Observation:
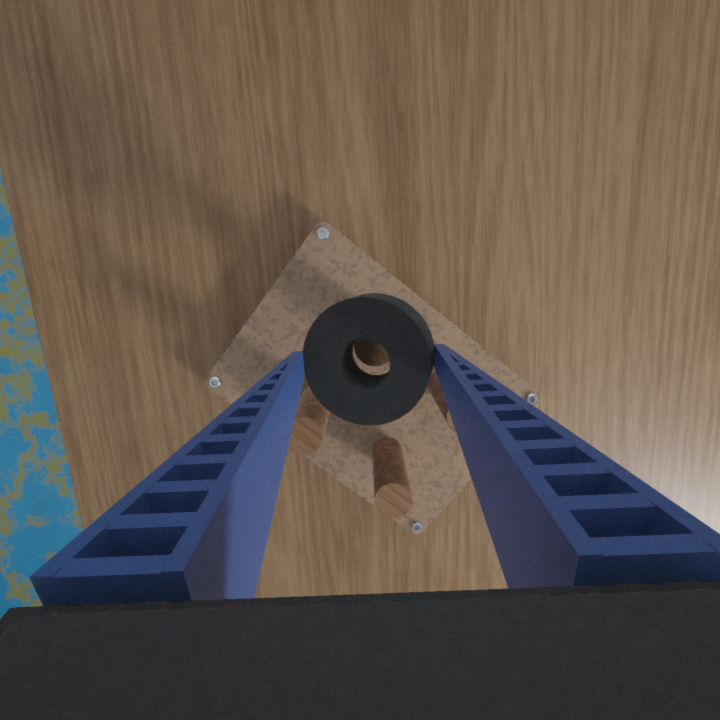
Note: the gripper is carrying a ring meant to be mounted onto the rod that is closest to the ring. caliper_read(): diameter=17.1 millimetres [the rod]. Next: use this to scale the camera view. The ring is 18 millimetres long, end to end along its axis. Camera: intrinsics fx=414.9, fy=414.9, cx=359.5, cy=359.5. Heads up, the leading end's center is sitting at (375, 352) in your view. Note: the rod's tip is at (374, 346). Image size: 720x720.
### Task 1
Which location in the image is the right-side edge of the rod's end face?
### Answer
(395, 346)
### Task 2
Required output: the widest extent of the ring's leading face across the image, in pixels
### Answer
118
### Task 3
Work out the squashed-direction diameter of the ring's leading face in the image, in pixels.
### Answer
112
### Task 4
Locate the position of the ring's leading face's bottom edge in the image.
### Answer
(375, 408)
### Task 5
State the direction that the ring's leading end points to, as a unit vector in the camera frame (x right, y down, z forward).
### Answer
[0.25, -0.23, 0.94]
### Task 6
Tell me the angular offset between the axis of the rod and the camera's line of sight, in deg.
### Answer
9.9
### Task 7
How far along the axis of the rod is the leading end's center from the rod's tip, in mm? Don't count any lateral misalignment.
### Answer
Can't tell exactly when looking along the axis: probably 0 to 17 mm. A look from the side would settle it.
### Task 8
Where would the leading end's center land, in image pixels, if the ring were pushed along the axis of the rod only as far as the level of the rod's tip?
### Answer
(374, 350)
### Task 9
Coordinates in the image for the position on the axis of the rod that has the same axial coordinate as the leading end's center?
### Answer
(375, 348)
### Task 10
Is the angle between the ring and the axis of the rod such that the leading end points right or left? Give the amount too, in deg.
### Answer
13.7° right
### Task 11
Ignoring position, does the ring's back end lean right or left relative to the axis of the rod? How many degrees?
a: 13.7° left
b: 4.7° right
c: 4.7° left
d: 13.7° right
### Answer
a
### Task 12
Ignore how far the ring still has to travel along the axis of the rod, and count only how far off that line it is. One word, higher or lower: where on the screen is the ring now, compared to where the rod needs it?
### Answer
lower
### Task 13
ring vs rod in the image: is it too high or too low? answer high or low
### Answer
low
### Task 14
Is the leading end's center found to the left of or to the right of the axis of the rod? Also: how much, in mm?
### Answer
0.0 mm
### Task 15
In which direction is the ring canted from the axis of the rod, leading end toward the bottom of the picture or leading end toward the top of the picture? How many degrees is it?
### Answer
1.8° up
